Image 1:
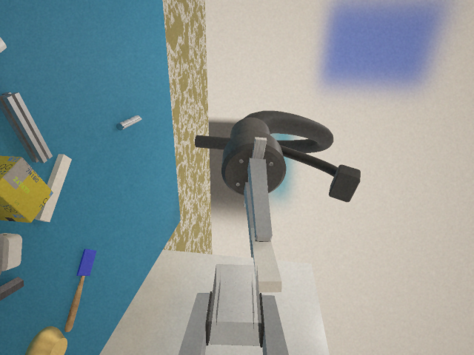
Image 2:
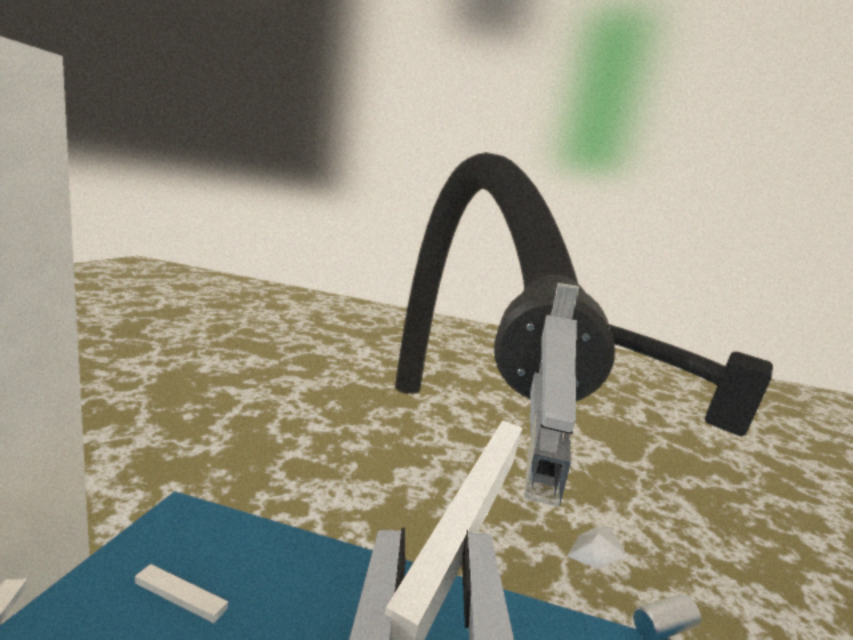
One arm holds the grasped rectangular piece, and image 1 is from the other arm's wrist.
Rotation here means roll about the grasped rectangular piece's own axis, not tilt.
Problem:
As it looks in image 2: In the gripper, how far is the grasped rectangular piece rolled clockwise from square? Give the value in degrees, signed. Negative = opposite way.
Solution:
+9
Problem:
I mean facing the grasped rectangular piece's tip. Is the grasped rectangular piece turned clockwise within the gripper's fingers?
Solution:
no
